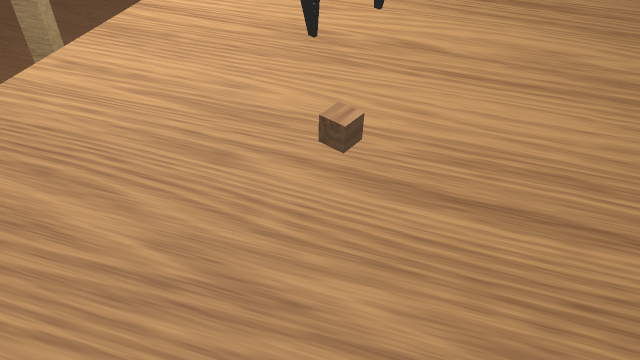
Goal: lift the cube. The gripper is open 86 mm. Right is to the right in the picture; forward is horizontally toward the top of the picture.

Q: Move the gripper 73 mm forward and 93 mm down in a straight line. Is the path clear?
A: Yes
